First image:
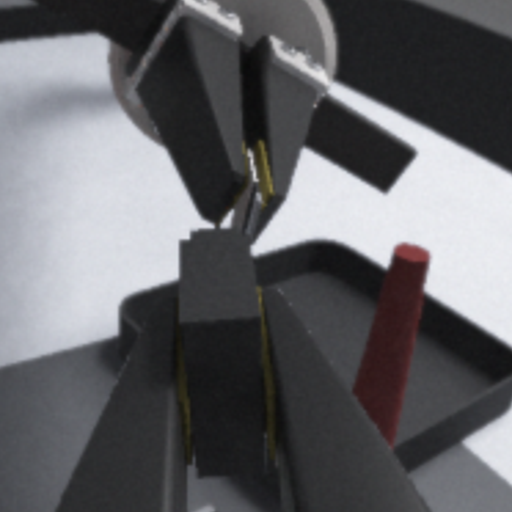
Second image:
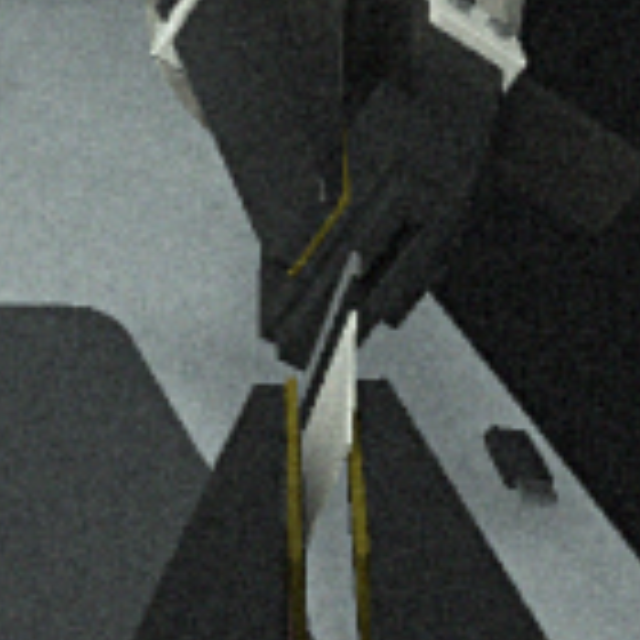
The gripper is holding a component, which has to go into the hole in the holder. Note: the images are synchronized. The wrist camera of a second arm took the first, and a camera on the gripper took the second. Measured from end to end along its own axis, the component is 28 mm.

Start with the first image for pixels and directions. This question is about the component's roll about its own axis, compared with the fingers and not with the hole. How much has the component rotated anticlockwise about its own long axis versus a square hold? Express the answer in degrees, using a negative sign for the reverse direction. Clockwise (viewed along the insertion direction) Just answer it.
-19
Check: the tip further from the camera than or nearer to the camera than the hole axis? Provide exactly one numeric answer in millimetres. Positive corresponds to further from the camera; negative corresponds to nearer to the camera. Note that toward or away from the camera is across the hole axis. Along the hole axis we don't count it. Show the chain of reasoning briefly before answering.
The first image: tip at [247, 250], hole at [218, 296]
The second image: tip at [328, 323], hole at [363, 291]
Let g be the gap along the axis, d the offset away from the first image's camera, and s the offset to the right in the first image
s ≈ 5.5 mm
In the first image it looks 7.4 mm out along the axis: 0.56 g - 0.83 d + 0.03 s = 7.4
In the second image it looks 2.9 mm out along the axis: 0.5 g + 0.65 d - 0.57 s = 2.9
Solving: g = 12.5 mm, d = -0.3 mm
=> -0.3
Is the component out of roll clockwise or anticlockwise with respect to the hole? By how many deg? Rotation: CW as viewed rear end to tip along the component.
16 degrees anticlockwise
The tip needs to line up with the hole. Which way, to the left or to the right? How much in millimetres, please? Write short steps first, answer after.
Tip at [247, 250], hole at [218, 296]
Gap along the axis ≈ 12.5 mm
Pushed straight in, it lands at [252, 290]
Its miss has a component of 34.5 px to the right
Scale that way ≈ 6.23 px/mm
Offset = 34.5 / 6.23 = 5.5 mm
=> 5.5 mm left
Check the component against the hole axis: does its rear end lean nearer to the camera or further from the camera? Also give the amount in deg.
6 degrees further
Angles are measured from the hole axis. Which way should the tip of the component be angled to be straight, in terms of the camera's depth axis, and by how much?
Away from the camera, 6°
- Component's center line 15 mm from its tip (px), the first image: [242, 218]
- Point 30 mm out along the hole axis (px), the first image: [212, 208]
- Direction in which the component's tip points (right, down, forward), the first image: [0.06, 0.52, -0.85]
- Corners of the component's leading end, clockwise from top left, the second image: [351, 251], [359, 253], [306, 391], [299, 389]
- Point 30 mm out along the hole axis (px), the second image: [379, 451]
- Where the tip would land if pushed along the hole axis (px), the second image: [324, 264]
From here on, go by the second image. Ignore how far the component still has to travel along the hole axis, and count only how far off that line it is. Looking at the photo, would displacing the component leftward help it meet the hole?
No
